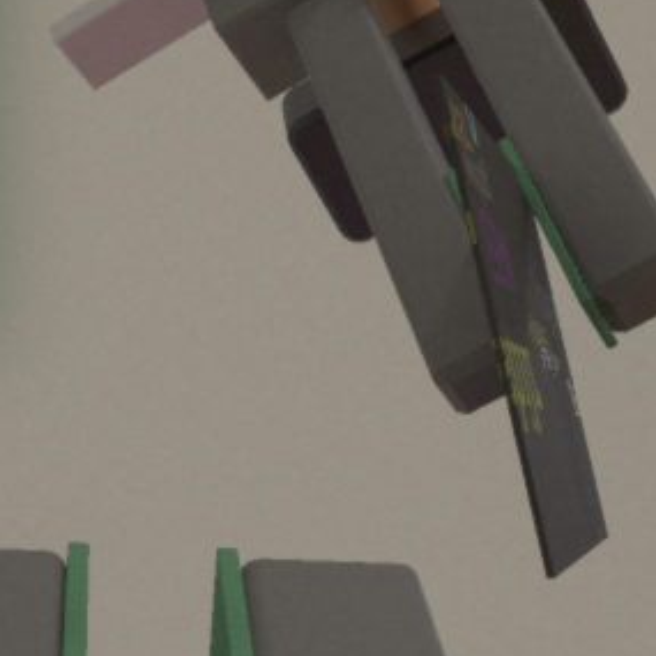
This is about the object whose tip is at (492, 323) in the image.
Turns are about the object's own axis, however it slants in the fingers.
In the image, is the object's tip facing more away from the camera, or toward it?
Toward
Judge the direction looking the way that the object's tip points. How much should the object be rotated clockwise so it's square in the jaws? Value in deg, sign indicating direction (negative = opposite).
15.4
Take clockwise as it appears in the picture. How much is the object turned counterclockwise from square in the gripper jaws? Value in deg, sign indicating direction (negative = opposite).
-15.4
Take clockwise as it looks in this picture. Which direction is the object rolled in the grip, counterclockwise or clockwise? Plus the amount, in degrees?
Clockwise, 15.4°
